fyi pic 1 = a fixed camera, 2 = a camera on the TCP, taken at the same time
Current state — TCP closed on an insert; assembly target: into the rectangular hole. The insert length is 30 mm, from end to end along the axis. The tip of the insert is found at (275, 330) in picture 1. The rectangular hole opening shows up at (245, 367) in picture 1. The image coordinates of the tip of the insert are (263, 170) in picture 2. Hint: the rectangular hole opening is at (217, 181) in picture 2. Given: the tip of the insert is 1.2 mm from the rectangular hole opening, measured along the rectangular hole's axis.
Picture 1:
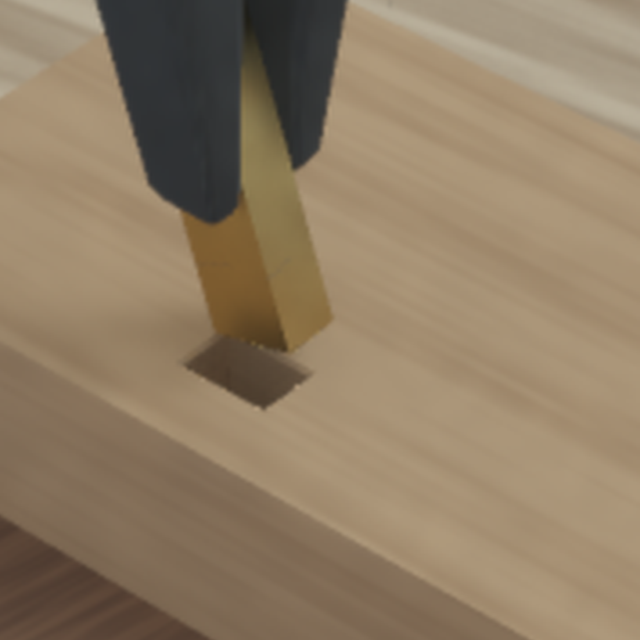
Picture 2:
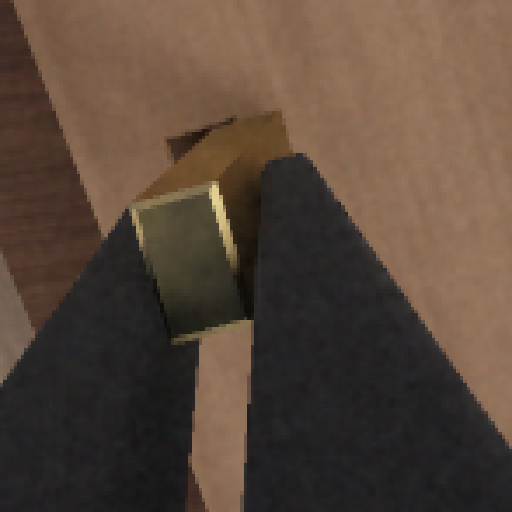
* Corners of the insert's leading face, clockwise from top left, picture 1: (224, 335), (260, 307), (327, 326), (290, 354)
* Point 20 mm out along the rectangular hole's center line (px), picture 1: (241, 159)
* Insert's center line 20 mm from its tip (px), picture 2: (221, 226)
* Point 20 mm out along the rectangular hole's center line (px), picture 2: (205, 312)
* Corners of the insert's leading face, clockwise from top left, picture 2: (223, 131), (277, 116), (304, 209), (250, 224)
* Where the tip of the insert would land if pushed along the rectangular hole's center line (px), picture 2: (263, 163)
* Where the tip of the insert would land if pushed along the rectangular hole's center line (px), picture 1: (275, 342)

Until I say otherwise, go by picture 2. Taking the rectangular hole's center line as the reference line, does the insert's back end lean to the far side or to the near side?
Near side

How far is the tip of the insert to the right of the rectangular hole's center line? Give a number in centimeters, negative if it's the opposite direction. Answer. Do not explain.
+0.34

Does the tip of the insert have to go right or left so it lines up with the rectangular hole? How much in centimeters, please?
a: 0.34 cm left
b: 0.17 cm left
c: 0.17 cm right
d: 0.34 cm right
a

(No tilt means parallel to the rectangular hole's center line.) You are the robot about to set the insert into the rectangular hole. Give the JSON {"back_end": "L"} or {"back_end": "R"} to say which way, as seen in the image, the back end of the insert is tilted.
{"back_end": "L"}

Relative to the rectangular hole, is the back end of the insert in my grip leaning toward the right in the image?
No

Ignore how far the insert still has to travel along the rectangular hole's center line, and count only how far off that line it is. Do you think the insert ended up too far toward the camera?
Yes

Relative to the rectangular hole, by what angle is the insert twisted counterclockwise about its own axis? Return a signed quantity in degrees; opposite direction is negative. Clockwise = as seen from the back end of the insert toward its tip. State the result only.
-0.8

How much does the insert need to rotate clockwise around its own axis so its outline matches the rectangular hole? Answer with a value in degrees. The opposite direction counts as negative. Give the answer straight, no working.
-0.8

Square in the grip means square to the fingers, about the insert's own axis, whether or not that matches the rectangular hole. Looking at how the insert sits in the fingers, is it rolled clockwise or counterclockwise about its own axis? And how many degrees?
0.4° clockwise

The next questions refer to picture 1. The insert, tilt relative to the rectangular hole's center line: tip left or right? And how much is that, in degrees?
12.9° right

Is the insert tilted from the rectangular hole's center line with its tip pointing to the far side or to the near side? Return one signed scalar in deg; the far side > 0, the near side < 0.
-8.5

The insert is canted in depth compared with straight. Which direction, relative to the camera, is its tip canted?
Toward the camera
